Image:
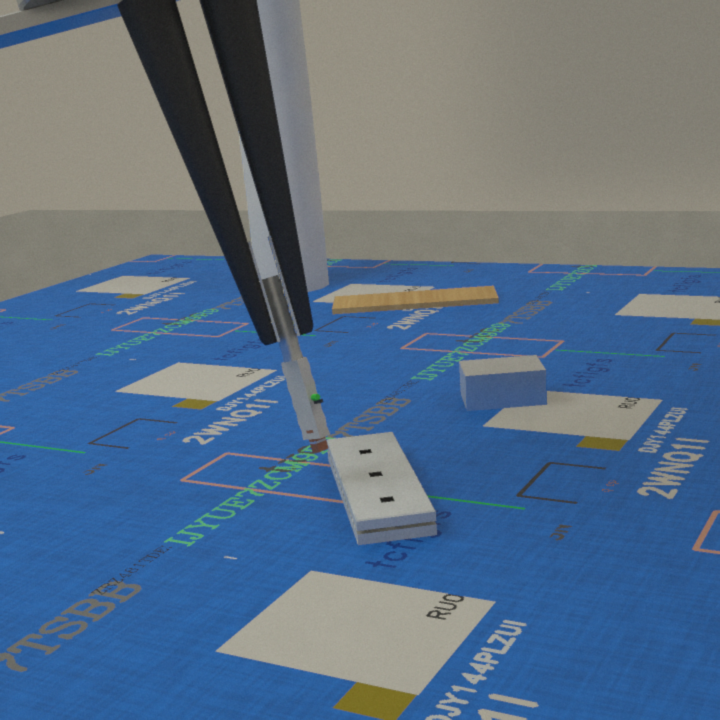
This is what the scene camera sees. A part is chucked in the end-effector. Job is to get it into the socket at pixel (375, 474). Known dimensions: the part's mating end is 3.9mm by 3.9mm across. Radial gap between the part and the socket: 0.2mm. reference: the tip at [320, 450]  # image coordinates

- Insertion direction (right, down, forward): [0.07, 0.96, 0.27]

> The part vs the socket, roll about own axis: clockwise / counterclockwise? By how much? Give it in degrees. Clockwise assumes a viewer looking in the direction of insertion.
Hard to tell from this view: somewhere between 12° counterclockwise and 51° counterclockwise. A closer look or another angle would help.

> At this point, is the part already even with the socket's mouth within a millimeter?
No
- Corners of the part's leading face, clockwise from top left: [312, 452], [322, 449], [328, 448], [319, 452]

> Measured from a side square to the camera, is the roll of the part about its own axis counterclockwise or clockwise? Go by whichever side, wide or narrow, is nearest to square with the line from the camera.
Counterclockwise

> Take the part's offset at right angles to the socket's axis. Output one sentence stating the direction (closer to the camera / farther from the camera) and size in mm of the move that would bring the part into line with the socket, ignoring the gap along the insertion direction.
Move it 2.8 mm farther from the camera.

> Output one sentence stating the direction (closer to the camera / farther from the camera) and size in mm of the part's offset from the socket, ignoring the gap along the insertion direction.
The part is 2.8 mm closer to the camera.

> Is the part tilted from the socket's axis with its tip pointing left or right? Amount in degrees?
12° right

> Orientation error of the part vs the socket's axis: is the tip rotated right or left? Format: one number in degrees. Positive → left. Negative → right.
-12
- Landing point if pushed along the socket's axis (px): [323, 481]
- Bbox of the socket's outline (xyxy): [368, 471, 383, 477]
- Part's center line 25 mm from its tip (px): [298, 377]

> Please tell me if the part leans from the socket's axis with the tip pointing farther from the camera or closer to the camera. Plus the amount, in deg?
11° closer

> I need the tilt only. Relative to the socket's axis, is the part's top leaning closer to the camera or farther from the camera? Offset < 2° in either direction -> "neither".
Farther
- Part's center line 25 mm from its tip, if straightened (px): [314, 377]

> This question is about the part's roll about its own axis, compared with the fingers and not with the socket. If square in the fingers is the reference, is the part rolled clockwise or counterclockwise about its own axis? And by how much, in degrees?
Hard to tell from this view: probably between 5° counterclockwise and 43° counterclockwise. A closer look or another angle would help.
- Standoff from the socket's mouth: 1.08 cm
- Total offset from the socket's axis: 1.75 cm
